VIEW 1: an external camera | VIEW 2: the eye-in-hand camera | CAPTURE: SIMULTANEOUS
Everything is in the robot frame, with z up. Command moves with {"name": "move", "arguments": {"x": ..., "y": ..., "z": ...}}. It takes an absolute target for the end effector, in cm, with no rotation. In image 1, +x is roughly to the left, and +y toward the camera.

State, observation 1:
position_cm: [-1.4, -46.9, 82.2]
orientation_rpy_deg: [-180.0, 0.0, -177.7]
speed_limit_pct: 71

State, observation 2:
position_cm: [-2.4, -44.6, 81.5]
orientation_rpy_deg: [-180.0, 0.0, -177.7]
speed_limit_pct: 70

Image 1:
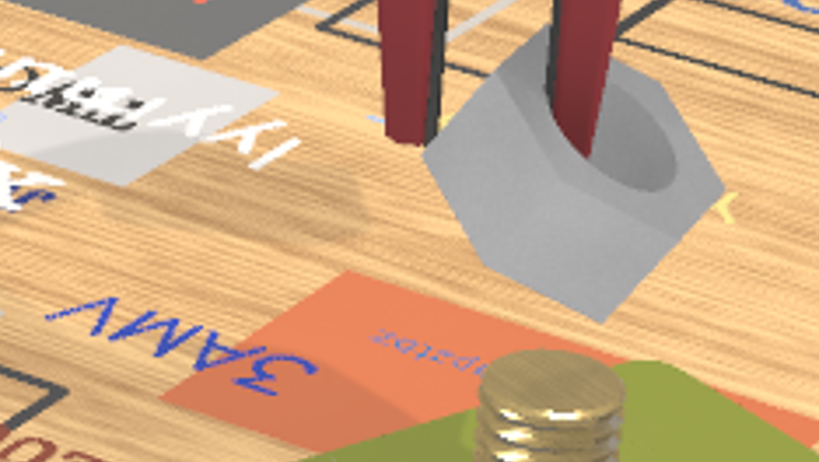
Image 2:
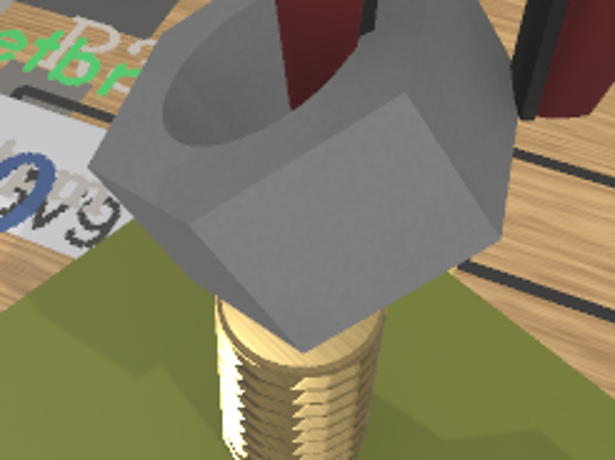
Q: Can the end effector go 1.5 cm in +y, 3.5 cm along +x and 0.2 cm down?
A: {"name": "move", "arguments": {"x": 1.1, "y": -43.1, "z": 81.3}}
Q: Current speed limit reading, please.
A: 70%
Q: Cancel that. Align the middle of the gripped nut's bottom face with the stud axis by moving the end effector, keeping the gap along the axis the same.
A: {"name": "move", "arguments": {"x": -2.9, "y": -44.3, "z": 81.5}}
